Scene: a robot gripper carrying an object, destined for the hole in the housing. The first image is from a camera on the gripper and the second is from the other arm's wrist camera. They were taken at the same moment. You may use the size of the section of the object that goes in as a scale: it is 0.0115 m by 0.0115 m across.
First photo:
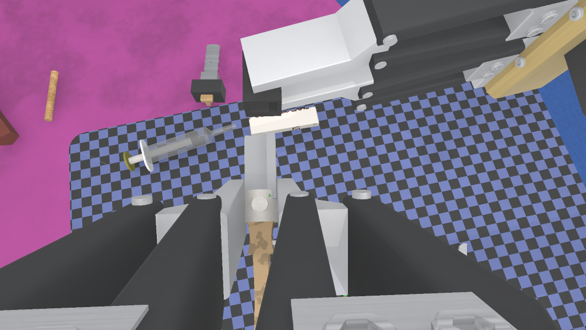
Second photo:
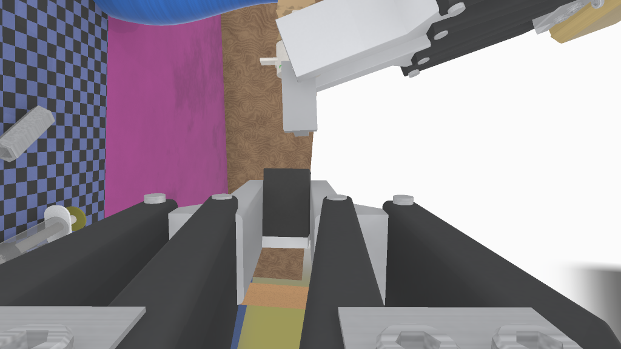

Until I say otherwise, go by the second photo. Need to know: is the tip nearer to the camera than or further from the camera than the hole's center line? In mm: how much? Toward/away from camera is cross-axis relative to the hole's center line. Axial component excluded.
0.9 mm further

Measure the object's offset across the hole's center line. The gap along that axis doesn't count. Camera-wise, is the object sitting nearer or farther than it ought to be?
farther

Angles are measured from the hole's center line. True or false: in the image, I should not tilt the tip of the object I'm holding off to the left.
False

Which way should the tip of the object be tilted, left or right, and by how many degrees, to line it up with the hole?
Left, 3.1 degrees
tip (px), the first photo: [260, 137]
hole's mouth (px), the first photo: [263, 109]
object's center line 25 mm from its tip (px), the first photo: [261, 202]
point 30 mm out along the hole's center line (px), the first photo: [264, 182]
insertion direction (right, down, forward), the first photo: [-0.04, -0.97, 0.25]
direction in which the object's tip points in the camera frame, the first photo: [-0.03, -0.98, 0.20]
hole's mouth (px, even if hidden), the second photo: [288, 170]
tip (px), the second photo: [301, 133]
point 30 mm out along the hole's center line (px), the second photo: [290, 85]
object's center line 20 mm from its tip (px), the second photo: [299, 78]
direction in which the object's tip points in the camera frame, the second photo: [0.04, 1.00, -0.08]
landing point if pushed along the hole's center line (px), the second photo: [300, 170]
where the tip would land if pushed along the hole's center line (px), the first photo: [259, 105]

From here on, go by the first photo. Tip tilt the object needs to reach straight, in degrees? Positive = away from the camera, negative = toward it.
+3.1°
